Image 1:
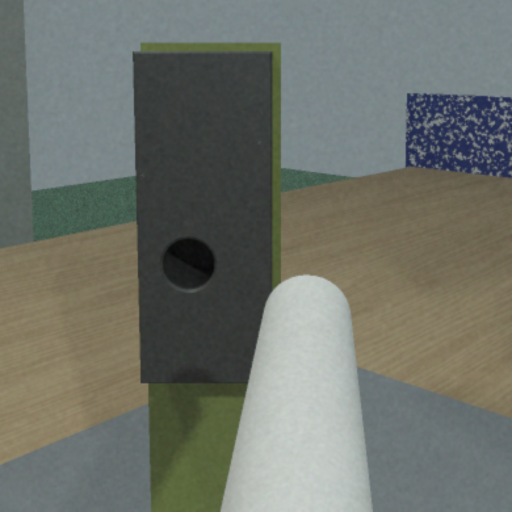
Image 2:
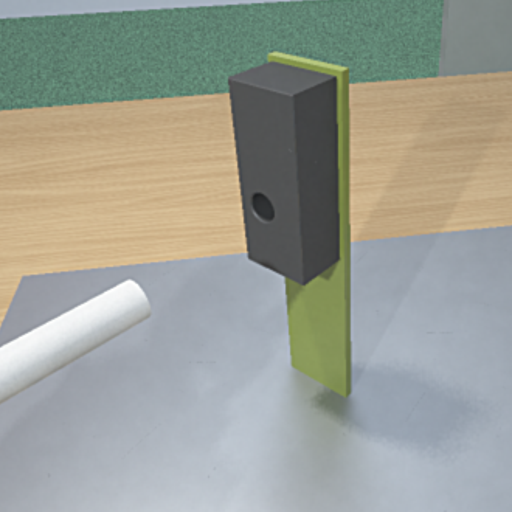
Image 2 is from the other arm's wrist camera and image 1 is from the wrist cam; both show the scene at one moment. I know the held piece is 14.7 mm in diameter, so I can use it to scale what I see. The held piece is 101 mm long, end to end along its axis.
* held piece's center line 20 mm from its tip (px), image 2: [85, 328]
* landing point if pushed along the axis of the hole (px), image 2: [309, 196]
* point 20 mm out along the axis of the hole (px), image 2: [231, 225]
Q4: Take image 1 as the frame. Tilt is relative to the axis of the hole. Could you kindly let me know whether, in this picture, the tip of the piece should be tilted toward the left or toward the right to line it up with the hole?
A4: The tip should be tilted toward the left.
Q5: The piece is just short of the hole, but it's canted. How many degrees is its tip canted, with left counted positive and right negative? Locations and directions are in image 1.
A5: -3.3°
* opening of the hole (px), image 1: [188, 264]
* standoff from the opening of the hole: 90.4 mm
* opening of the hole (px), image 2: [262, 208]
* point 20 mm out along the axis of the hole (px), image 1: [179, 285]
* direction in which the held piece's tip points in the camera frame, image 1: [0.06, -0.14, 0.99]
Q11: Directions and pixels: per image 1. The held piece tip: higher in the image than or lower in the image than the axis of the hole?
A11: higher
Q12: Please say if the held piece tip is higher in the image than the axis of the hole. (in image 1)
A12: yes
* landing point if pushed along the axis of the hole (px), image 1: [294, 209]
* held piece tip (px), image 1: [307, 317]
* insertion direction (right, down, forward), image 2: [0.63, -0.43, 0.65]
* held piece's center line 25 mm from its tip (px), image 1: [303, 379]
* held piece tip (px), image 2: [138, 299]
